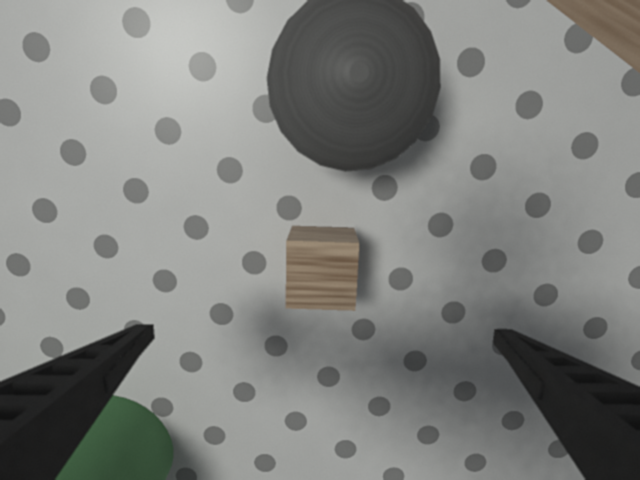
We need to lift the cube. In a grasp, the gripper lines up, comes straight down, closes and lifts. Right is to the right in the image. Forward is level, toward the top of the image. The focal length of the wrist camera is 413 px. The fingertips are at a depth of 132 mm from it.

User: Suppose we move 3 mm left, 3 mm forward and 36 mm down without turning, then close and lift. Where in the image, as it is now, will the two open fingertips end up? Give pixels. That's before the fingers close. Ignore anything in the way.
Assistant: (183, 282) and (451, 286)

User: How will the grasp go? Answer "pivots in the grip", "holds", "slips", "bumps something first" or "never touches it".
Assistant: never touches it
